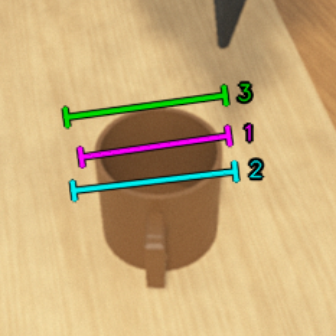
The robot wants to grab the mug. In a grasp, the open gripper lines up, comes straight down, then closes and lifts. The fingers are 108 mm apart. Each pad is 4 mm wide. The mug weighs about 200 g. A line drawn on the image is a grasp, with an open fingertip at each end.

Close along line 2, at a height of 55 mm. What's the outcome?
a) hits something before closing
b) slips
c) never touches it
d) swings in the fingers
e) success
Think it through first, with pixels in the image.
Open fingertips: (73, 190) and (235, 171)
Way in: clear.
The fingers overlap it by 21 mm from their tips.
Width at the pads: 80 mm
Once gripped, the pads press on it about 10° from head-on.
Weight: about 200 g
Center of mass: (159, 202), 3 mm horizontally from the middle of where it's gripped
The pads can hold that.
Answer: e
